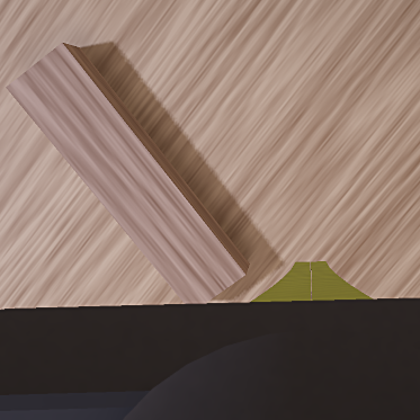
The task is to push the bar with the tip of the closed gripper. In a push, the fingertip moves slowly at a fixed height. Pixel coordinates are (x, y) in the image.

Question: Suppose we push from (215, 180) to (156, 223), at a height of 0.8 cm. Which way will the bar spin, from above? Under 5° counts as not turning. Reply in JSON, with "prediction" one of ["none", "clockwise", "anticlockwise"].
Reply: {"prediction": "clockwise"}

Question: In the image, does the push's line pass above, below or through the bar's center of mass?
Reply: Below it
